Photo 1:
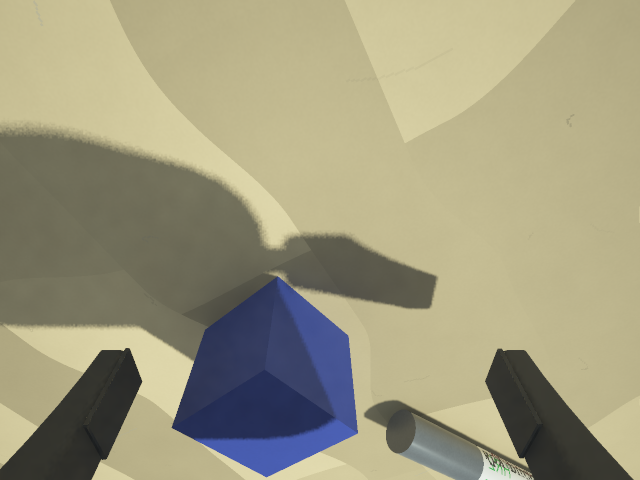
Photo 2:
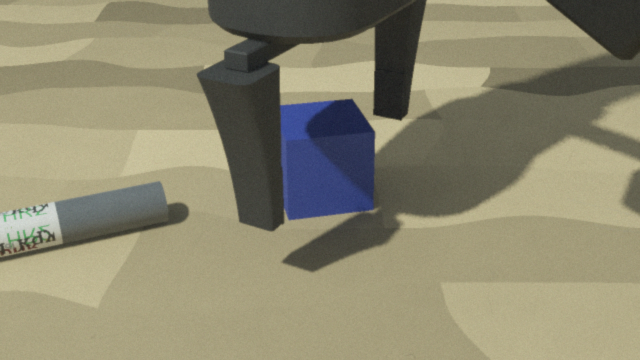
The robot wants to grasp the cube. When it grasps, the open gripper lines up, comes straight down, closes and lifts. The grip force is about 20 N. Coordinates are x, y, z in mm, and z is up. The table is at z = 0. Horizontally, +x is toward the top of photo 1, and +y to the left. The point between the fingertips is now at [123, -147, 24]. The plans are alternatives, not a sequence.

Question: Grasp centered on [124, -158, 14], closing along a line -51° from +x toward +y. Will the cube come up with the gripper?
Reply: Yes.

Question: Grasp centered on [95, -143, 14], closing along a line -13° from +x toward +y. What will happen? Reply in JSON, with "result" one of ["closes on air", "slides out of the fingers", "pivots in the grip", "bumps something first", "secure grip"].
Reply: {"result": "slides out of the fingers"}

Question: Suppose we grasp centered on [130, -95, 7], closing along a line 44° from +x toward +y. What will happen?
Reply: A finger hits the cube on the way in.
